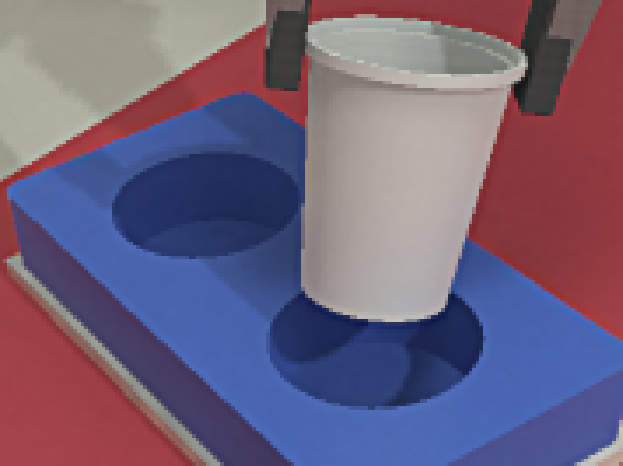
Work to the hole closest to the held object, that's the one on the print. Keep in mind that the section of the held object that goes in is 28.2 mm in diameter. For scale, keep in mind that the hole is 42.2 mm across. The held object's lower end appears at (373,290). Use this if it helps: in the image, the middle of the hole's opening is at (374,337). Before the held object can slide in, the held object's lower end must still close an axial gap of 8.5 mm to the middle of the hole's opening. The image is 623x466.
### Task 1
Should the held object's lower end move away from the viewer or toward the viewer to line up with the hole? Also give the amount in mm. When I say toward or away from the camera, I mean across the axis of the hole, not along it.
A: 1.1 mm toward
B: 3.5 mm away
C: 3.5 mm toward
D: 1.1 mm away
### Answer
C
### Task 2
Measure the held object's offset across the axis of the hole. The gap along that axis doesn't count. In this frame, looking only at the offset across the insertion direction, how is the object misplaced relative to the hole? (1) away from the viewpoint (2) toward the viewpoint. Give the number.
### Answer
1
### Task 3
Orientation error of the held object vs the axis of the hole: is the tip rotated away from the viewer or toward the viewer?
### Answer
toward
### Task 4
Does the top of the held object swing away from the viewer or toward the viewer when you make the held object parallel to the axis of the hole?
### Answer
toward
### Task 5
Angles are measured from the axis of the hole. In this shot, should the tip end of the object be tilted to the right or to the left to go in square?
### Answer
It should be tilted to the right.
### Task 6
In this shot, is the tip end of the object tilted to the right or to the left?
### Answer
It's tilted to the left.
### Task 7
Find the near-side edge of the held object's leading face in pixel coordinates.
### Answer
(375,320)
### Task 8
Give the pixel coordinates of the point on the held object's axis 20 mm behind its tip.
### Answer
(390,187)
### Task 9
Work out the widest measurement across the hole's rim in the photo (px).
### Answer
217
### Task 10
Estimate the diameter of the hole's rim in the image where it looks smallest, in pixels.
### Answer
135
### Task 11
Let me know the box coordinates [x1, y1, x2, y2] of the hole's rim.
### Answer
[266, 273, 483, 409]
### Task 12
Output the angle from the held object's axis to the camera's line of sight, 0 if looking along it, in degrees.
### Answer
68
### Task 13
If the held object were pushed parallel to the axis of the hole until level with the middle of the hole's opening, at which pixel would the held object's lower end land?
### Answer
(372,326)
